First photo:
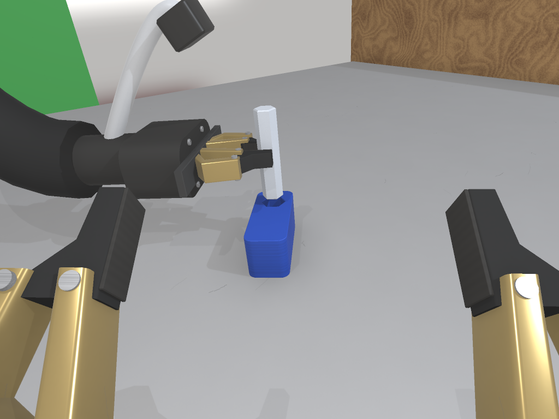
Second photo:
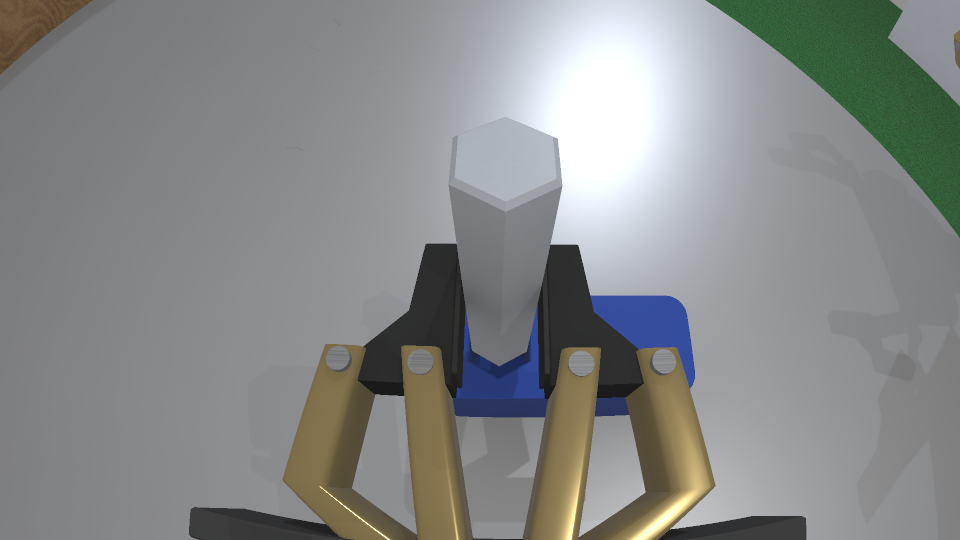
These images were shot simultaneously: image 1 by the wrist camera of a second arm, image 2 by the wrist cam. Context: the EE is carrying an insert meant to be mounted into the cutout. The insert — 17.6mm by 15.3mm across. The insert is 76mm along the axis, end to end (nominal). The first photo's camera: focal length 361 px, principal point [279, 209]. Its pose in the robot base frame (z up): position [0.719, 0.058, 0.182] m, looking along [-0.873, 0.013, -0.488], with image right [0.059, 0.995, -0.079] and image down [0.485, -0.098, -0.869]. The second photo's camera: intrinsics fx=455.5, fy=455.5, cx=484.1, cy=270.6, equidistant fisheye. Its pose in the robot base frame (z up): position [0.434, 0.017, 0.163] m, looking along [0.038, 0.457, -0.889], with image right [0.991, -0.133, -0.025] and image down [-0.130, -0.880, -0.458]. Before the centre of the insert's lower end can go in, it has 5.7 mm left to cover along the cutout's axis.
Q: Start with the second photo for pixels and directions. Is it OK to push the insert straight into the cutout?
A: Yes. It's lined up and straight, so guide it straight in.
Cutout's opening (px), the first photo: [273, 201]
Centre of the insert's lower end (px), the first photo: [273, 195]
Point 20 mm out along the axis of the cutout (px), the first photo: [271, 180]
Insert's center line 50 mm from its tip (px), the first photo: [267, 140]
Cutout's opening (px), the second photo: [499, 343]
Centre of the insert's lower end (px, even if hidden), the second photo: [499, 337]
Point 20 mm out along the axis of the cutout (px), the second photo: [499, 319]
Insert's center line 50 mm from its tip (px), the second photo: [502, 249]
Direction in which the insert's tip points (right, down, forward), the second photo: [0.02, 0.46, 0.89]
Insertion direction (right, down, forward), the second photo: [0.03, 0.46, 0.89]
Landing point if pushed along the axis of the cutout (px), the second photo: [499, 343]
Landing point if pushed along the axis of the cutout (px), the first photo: [273, 201]

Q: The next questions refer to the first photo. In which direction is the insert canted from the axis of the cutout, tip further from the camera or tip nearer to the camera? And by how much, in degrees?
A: 0°

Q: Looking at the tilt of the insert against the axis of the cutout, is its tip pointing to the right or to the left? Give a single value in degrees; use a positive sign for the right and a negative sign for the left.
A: 0
